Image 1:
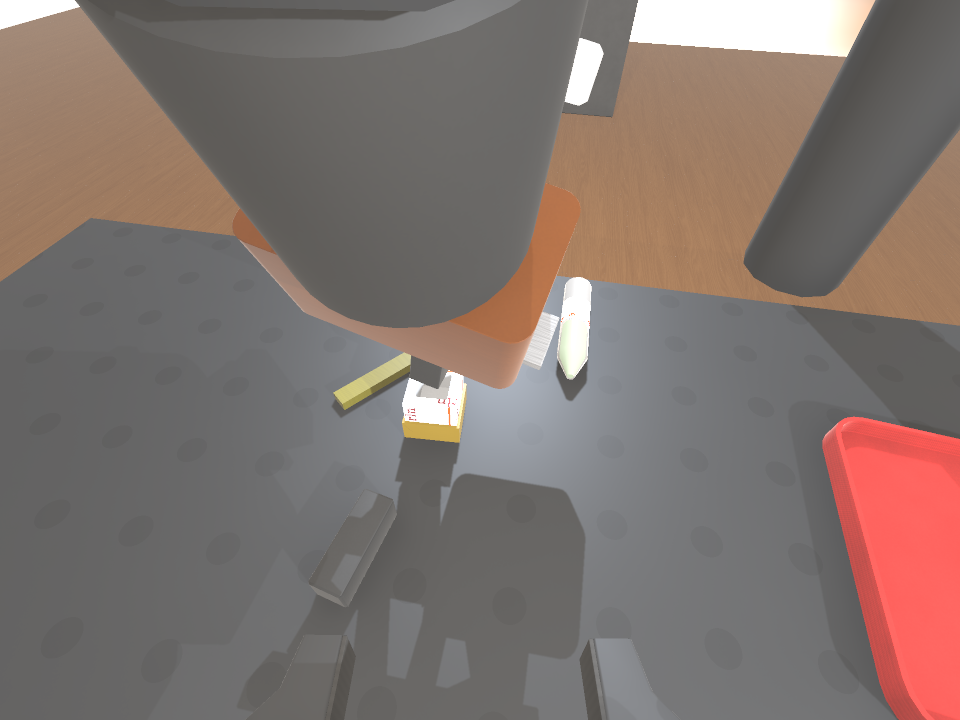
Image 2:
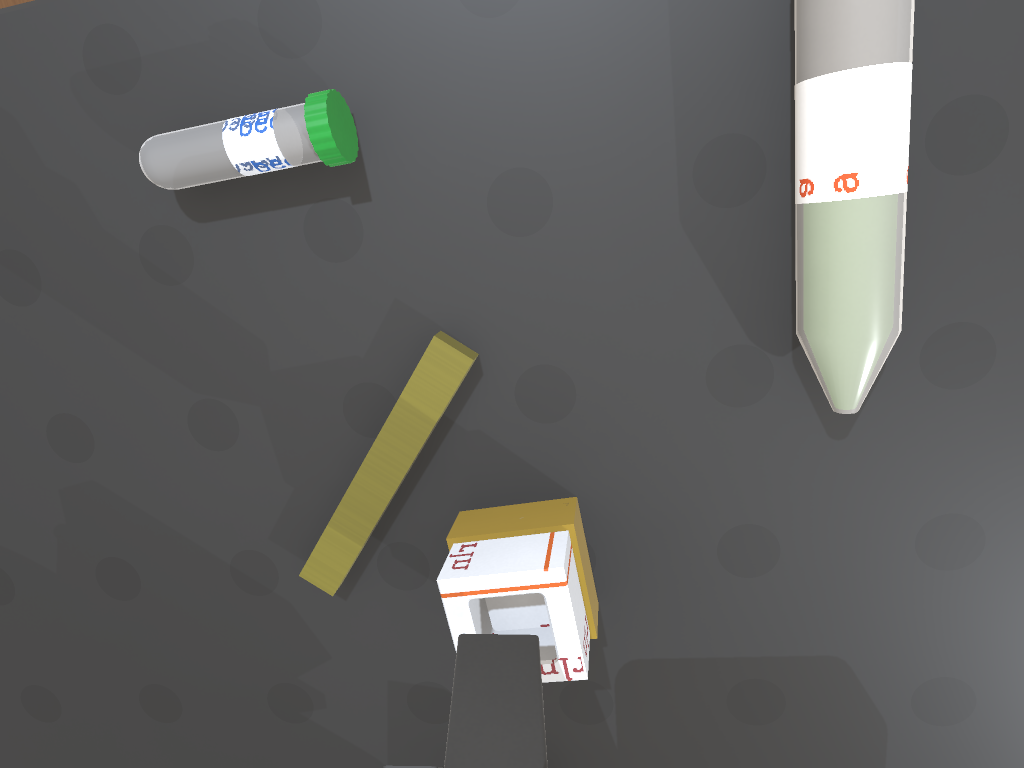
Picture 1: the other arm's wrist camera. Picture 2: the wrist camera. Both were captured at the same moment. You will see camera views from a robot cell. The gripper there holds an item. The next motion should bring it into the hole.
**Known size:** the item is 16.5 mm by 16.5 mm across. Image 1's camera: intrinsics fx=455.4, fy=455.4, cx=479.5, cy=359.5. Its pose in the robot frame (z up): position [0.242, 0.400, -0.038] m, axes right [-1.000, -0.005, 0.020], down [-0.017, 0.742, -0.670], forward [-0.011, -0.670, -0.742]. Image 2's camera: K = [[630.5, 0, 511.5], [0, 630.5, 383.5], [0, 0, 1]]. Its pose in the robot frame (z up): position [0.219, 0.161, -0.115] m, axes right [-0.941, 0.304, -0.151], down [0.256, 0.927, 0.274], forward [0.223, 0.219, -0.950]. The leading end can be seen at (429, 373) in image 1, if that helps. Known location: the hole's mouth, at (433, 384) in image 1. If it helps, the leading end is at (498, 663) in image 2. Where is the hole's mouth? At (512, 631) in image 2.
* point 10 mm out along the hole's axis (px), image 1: (432, 373)
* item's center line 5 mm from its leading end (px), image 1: (430, 367)
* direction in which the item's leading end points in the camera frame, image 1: [-0.16, 0.60, 0.79]
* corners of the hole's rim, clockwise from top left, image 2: (466, 601), (542, 593), (557, 661), (483, 666)
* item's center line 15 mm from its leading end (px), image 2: (496, 722)
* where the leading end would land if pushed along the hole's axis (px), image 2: (505, 632)
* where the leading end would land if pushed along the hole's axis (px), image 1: (430, 384)
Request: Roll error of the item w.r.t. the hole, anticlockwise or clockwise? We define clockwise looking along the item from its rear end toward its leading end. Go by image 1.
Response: clockwise
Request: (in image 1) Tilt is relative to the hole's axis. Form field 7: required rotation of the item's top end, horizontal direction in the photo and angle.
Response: Left, 7°
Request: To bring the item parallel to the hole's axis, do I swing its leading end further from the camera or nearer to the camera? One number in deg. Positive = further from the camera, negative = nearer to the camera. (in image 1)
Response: -6
